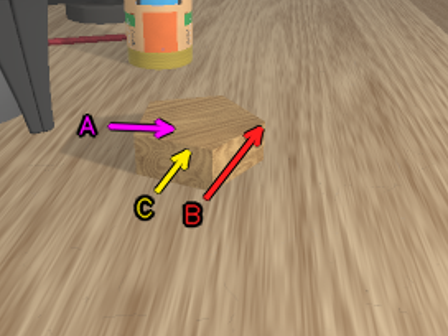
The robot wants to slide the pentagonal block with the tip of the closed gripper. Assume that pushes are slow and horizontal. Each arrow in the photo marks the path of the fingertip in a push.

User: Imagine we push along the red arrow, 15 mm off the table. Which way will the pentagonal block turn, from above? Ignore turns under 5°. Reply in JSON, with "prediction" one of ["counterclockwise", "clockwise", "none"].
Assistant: {"prediction": "counterclockwise"}
